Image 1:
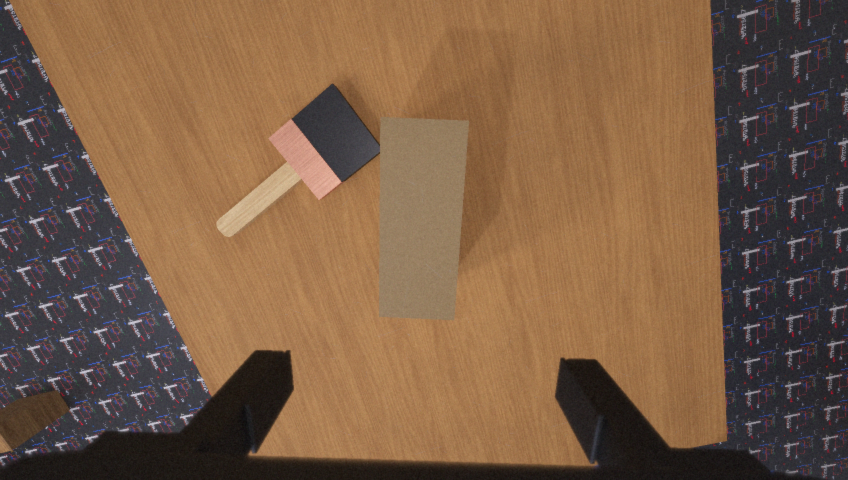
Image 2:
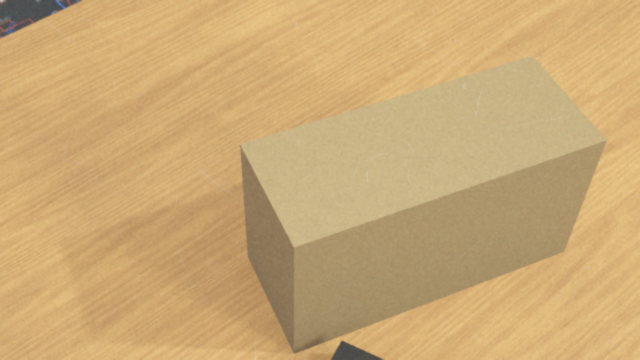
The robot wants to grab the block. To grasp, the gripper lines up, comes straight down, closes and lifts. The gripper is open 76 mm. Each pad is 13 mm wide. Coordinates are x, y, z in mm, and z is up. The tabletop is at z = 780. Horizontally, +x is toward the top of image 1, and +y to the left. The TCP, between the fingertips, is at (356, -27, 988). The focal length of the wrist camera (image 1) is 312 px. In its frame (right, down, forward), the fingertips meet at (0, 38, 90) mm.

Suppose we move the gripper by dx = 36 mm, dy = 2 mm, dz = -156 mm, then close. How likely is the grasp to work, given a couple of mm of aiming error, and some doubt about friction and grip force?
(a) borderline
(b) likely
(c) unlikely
b

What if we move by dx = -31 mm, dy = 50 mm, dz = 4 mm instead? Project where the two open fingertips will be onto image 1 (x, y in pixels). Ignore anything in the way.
(135, 462) and (384, 470)

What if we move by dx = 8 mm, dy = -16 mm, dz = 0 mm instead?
(347, 346) and (619, 353)

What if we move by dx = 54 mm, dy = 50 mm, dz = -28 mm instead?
(163, 174) and (390, 179)
